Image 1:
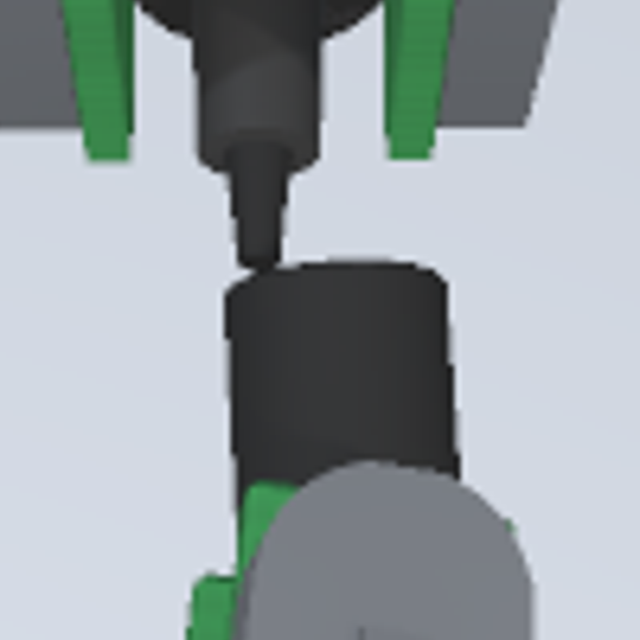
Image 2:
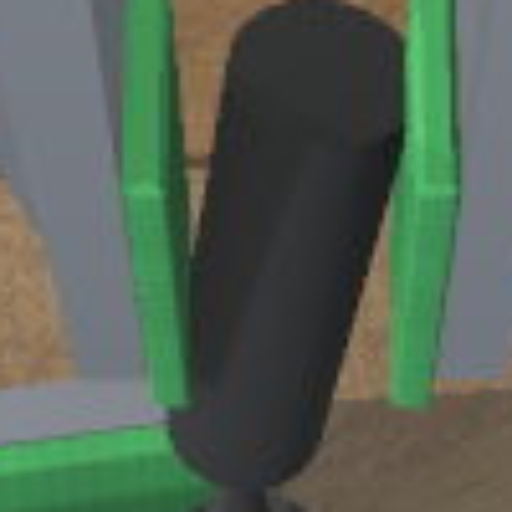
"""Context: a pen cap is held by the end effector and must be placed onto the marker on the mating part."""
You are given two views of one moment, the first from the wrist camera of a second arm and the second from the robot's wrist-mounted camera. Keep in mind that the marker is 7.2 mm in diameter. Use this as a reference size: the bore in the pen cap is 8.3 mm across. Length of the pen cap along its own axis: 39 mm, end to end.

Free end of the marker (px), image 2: (245, 479)
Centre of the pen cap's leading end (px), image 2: (243, 425)
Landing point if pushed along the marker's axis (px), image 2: (243, 431)
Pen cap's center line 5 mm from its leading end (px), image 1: (340, 380)
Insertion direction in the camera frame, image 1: [0.00, -0.92, 0.40]
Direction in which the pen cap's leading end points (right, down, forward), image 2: [-0.13, 0.56, 0.82]
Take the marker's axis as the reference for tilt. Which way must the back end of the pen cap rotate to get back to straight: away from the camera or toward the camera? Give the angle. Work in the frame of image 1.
Toward the camera, 9°
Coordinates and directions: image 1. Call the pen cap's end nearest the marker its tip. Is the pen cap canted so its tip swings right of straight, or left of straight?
Left
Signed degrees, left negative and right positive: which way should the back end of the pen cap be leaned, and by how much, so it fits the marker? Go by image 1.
-3°
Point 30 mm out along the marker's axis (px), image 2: (236, 258)
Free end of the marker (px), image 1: (258, 263)
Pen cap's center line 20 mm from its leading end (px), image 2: (280, 262)
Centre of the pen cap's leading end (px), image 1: (334, 285)
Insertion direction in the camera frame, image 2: [0.01, 0.49, 0.87]
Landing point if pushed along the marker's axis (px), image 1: (334, 266)
